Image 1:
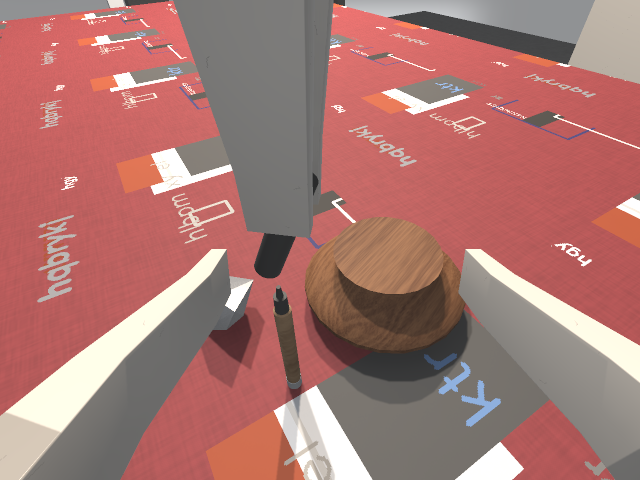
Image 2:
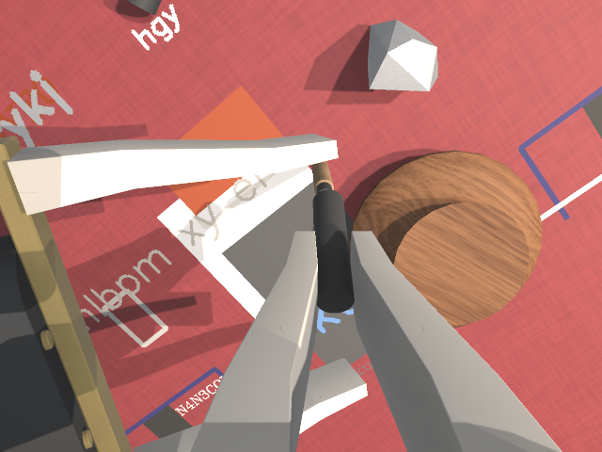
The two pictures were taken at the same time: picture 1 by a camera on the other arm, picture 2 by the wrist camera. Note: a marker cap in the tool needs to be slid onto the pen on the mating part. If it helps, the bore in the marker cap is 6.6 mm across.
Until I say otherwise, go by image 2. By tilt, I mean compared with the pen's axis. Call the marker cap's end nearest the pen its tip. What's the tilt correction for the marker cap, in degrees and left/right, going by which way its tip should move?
4.3° left

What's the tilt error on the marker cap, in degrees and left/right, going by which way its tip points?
4.3° right

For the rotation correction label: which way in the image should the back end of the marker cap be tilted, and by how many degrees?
Right, 4.3°

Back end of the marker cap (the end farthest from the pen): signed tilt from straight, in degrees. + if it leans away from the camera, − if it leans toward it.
20.5°

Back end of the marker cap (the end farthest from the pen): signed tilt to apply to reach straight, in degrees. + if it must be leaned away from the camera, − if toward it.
-20.5°

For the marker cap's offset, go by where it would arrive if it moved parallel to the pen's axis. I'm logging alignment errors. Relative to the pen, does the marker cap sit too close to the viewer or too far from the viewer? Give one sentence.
It sits too close to the viewer.

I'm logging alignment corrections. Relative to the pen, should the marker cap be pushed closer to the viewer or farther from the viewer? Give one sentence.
It should be pushed farther from the viewer.
